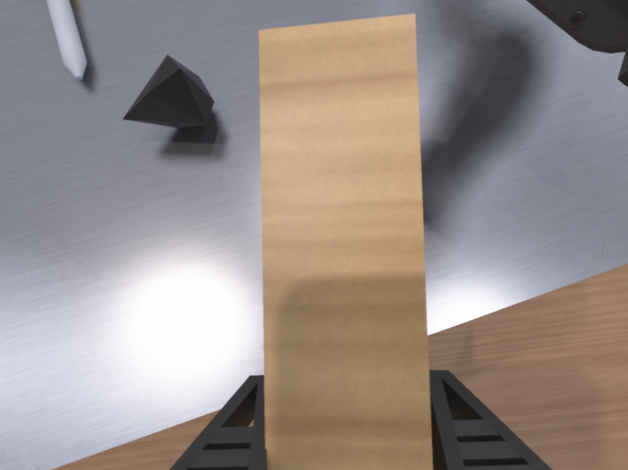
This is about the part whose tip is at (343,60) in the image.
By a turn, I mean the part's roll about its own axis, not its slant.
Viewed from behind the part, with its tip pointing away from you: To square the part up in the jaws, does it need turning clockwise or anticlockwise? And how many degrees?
clockwise, 9°
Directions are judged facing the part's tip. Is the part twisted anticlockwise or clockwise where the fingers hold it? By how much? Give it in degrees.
clockwise, 9°
